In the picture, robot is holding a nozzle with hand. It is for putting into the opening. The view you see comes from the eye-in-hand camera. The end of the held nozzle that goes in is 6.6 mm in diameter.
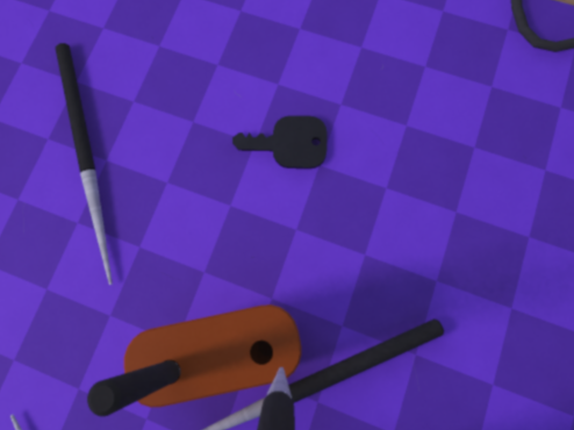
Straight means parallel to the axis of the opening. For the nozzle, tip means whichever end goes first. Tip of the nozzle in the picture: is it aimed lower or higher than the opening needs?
higher

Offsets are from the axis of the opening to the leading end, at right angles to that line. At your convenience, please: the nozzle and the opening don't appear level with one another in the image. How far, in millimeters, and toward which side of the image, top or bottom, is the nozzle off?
Toward the bottom, 4.5 mm

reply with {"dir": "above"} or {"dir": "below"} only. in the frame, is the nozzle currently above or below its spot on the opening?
{"dir": "below"}

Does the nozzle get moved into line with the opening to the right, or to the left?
left

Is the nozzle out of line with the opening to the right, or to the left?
right

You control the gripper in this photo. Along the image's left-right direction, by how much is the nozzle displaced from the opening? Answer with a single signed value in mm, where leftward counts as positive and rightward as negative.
-6.3 mm
